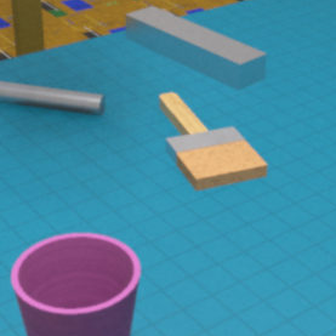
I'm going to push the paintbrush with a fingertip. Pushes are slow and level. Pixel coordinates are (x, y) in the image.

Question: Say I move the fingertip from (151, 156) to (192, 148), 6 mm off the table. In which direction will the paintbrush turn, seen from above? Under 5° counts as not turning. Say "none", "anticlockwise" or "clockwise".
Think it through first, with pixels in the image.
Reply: In the image, it goes mostly right.
The center of mass is at (204, 144).
The push's line passes through the center of mass.
Pushing right, through the center of mass, slides it with almost no turn.
Answer: none
